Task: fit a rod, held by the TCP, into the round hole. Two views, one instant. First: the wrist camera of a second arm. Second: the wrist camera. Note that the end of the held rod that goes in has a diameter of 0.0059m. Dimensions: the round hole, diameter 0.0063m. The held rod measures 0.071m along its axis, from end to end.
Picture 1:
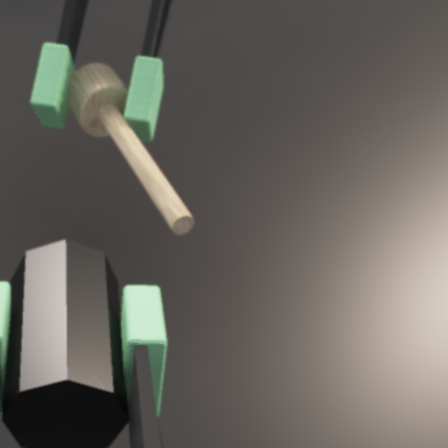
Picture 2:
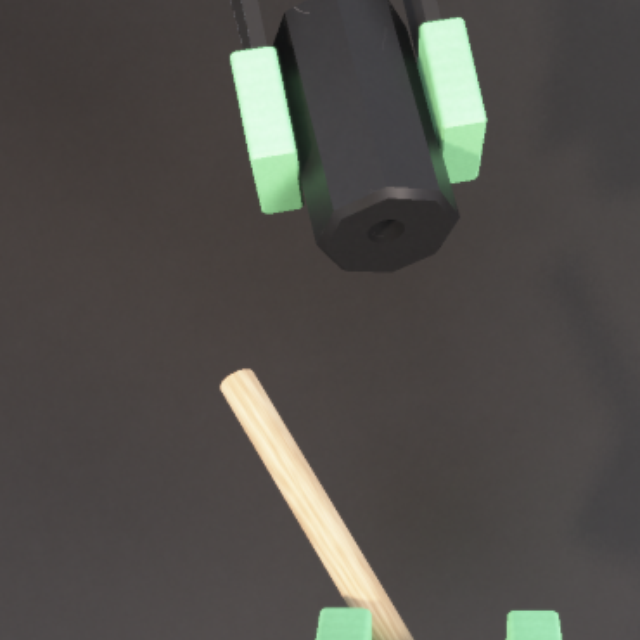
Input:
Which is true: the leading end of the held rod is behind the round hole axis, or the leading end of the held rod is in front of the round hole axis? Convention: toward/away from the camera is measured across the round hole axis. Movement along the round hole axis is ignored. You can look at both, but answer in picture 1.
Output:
behind
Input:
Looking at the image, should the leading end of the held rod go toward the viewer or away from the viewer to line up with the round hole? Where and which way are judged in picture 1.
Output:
toward
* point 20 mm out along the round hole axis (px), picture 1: x=66, y=216
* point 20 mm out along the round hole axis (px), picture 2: x=413, y=337
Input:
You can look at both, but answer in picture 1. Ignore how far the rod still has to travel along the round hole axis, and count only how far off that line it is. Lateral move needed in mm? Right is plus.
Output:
-28 mm
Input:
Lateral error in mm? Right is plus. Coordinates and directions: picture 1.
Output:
28 mm
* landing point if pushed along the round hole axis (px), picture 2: x=214, y=273
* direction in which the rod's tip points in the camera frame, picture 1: [0.29, 0.63, -0.72]
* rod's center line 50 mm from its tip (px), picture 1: x=114, y=122
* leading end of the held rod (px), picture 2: x=237, y=380
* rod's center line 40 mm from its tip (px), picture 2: x=361, y=589
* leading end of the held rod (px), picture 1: x=183, y=225
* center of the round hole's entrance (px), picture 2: x=386, y=231
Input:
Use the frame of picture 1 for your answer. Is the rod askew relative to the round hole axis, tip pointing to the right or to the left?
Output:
right
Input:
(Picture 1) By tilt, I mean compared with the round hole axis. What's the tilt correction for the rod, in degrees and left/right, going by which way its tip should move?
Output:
17° left
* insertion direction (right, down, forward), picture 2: [-0.24, -0.93, 0.28]
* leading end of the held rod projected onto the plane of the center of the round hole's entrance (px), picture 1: x=192, y=280
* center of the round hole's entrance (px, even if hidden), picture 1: x=67, y=271
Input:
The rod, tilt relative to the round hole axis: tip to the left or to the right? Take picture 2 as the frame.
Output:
left
